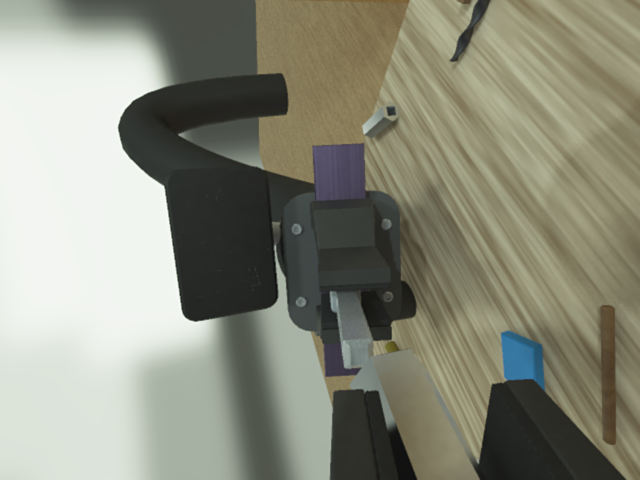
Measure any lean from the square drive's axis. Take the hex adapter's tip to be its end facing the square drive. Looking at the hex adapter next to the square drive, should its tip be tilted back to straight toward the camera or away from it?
Its tip should be tilted back away from the camera.
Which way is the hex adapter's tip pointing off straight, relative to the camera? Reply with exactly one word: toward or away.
toward
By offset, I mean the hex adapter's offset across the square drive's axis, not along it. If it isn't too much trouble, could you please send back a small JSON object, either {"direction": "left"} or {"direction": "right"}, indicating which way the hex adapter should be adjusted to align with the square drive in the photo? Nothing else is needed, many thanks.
{"direction": "left"}
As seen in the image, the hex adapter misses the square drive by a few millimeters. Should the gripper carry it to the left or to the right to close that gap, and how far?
To the left, 4.3 mm
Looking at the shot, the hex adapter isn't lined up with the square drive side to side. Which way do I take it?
Left
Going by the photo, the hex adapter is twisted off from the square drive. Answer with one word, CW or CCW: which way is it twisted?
CW
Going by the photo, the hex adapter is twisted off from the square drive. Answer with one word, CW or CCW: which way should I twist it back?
CCW
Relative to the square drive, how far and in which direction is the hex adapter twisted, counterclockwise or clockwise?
It's twisted 28.2° clockwise.
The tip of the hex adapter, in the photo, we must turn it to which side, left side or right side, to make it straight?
right
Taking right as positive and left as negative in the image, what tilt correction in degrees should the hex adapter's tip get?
3.9°
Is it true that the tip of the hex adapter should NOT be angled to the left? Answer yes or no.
yes
